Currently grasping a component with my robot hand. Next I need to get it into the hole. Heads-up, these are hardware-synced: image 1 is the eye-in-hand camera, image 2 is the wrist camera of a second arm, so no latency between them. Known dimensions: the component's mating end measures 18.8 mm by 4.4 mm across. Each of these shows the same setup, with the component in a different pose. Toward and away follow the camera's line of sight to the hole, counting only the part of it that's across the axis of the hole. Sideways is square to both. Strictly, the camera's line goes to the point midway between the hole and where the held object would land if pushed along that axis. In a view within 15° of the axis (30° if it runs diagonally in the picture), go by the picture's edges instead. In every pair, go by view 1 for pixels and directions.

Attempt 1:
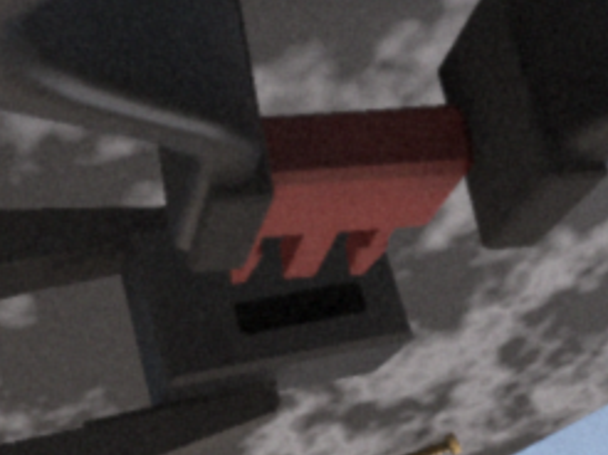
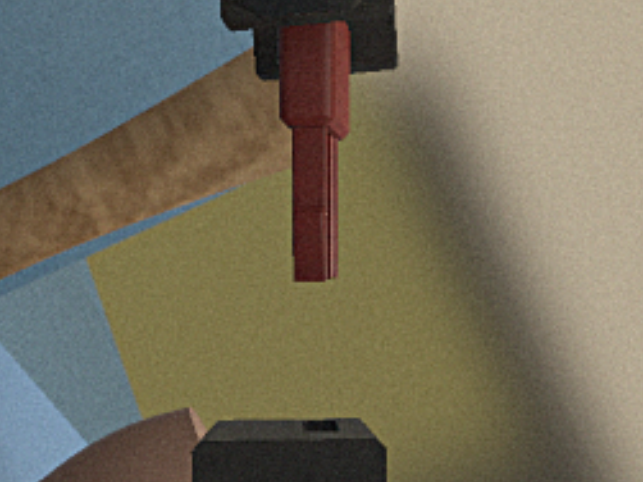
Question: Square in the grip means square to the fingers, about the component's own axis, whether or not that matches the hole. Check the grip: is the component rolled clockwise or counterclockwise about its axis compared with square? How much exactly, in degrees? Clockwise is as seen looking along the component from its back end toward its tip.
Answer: clockwise, 2°

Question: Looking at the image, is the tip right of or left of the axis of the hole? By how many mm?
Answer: left, 5.5 mm

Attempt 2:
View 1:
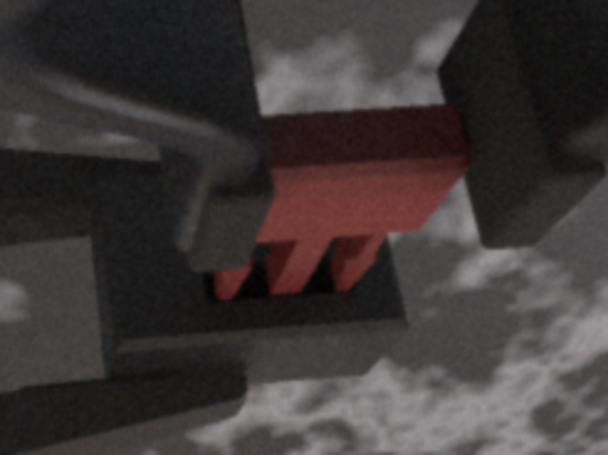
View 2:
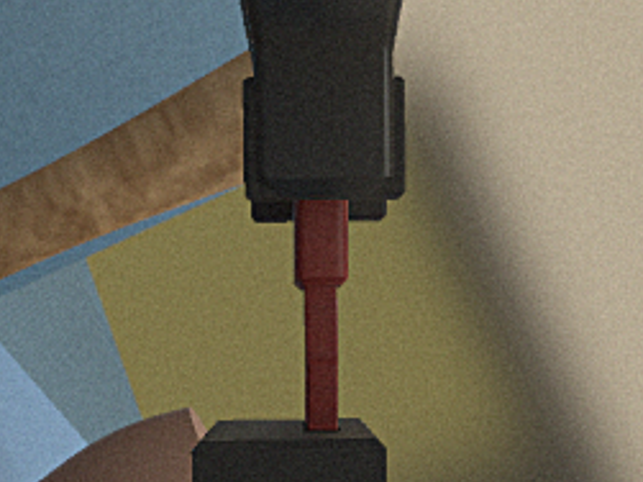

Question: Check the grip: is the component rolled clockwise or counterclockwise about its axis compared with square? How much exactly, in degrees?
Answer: 0°

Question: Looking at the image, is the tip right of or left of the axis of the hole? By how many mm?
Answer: right, 0.2 mm
